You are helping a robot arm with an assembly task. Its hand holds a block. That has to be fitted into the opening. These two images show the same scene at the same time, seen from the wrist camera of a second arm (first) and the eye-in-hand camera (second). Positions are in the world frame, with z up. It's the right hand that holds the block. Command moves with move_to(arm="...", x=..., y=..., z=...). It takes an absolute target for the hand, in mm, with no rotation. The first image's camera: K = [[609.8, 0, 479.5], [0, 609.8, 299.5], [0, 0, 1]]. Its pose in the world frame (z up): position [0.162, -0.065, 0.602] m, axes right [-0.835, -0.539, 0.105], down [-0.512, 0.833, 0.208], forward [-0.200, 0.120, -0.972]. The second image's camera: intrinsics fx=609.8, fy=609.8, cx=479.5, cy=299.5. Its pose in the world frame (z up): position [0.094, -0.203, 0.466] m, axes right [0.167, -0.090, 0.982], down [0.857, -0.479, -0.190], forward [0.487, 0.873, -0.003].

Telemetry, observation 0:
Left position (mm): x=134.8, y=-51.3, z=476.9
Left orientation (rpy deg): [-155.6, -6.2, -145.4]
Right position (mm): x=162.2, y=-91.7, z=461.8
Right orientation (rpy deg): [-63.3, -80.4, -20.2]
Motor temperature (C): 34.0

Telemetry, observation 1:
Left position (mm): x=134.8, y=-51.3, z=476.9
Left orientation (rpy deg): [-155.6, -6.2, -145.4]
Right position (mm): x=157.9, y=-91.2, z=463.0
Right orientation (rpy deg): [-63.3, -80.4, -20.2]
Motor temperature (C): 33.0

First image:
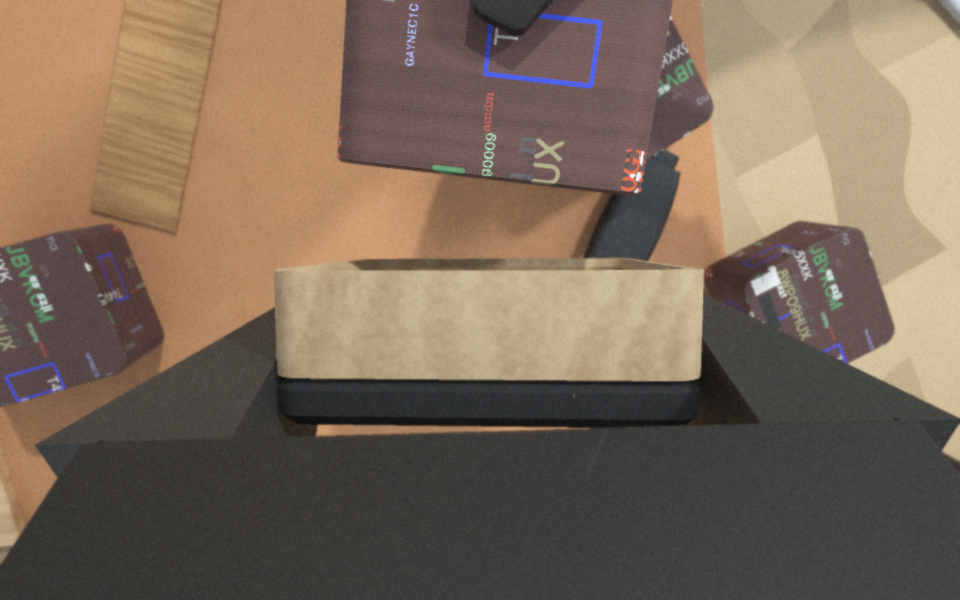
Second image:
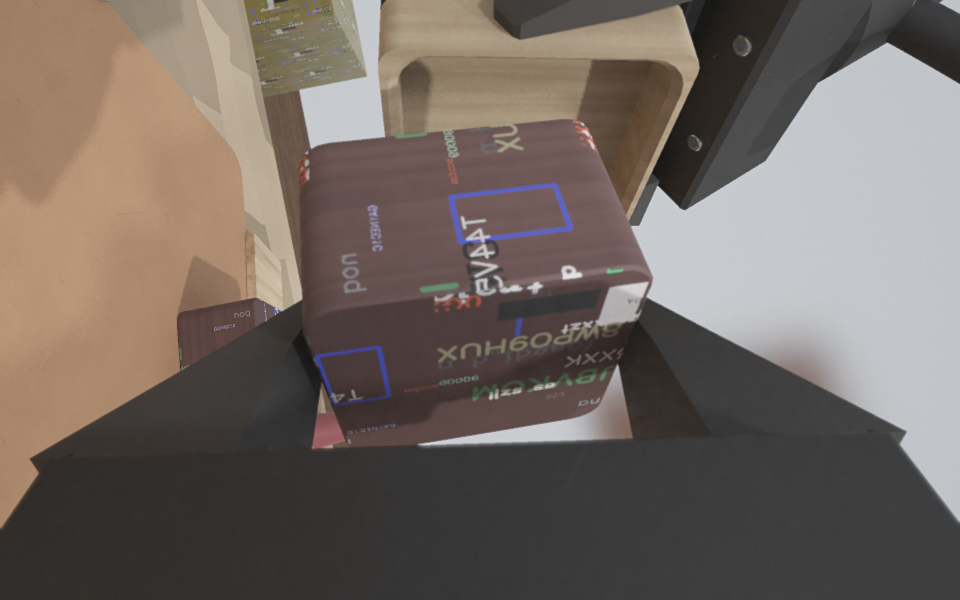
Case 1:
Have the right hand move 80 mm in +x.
move_to(arm="right", x=237.9, y=-91.2, z=463.0)
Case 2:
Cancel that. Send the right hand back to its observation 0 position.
move_to(arm="right", x=162.2, y=-91.7, z=461.8)
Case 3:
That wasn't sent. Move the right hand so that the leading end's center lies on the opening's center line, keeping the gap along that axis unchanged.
move_to(arm="right", x=160.9, y=-91.8, z=481.3)
